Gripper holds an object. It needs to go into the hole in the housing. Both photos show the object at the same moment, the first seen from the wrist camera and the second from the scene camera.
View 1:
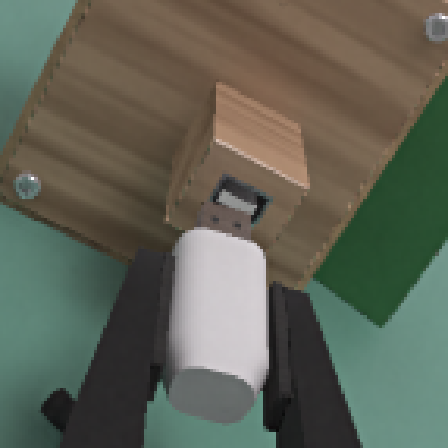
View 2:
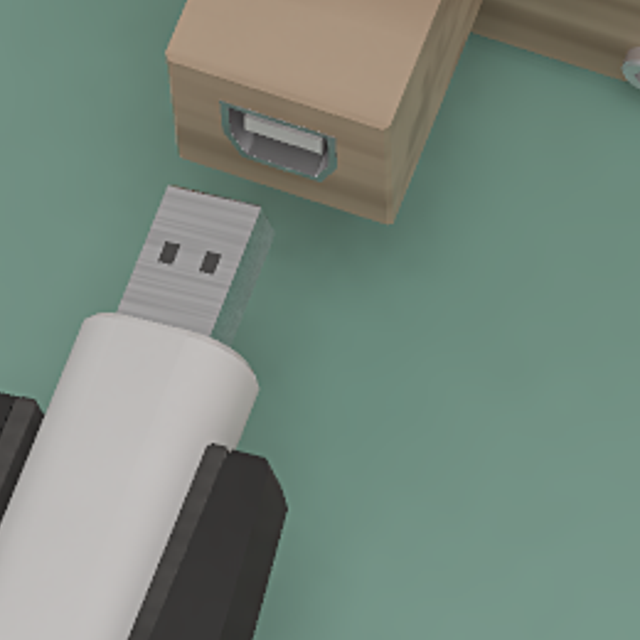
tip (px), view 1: [220, 225]
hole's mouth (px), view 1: [236, 206]
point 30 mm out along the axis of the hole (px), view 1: [237, 294]
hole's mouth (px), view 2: [279, 144]
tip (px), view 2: [227, 215]
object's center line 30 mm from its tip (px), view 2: [90, 557]
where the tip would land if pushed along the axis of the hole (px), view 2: [256, 146]
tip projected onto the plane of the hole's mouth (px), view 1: [221, 208]
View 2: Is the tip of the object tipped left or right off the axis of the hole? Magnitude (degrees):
left, 0.7 degrees
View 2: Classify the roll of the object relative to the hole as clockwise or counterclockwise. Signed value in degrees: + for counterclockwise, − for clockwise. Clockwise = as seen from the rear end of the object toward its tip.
12.2
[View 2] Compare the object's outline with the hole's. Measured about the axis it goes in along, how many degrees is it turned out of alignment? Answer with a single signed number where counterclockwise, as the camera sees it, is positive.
+12.2 degrees
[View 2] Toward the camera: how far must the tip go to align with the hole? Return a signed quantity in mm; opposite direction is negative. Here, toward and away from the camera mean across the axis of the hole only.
2.1
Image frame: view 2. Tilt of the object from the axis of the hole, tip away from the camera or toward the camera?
toward
